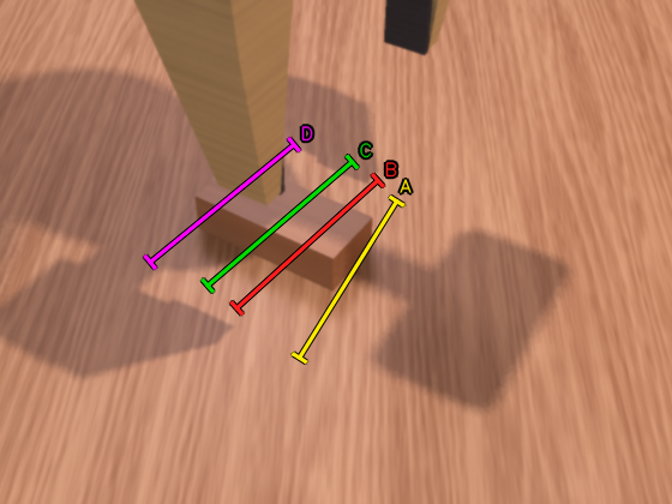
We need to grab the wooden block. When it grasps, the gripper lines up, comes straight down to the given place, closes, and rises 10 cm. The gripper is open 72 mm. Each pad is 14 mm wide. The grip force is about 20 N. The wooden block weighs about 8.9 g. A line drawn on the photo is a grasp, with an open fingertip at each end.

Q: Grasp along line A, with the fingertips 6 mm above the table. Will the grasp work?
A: No.
